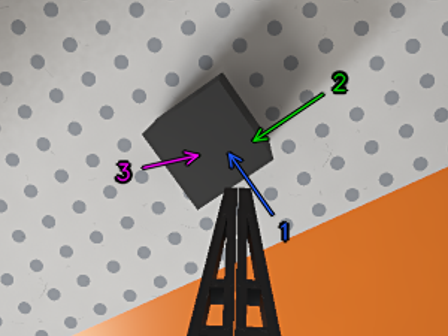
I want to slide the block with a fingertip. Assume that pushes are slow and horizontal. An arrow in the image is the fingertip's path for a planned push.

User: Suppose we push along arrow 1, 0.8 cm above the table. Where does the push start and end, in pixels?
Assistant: From [272, 214] to [229, 154]

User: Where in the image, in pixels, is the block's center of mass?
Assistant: [210, 136]

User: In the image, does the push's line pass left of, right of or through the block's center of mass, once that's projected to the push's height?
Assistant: Through it

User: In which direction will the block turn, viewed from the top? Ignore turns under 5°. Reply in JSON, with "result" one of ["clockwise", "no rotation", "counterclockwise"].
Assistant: {"result": "no rotation"}
